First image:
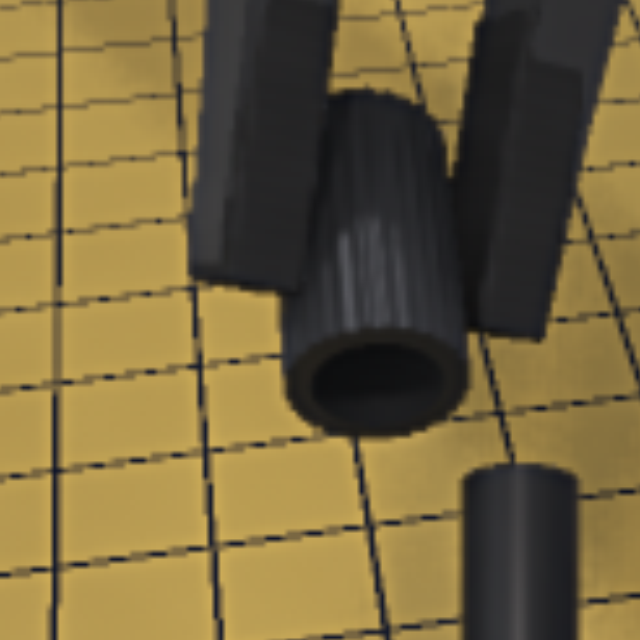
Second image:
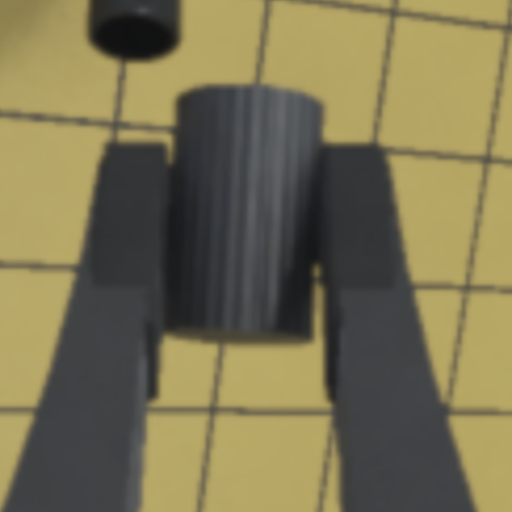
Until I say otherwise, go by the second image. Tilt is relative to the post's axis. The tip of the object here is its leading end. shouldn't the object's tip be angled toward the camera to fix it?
no

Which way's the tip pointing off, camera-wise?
Toward the camera.

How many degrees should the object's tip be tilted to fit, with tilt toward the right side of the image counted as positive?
-2°

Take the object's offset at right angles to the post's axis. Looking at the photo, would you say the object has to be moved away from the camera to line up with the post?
No

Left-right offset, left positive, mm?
-14 mm

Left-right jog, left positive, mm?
14 mm

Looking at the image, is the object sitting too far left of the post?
No
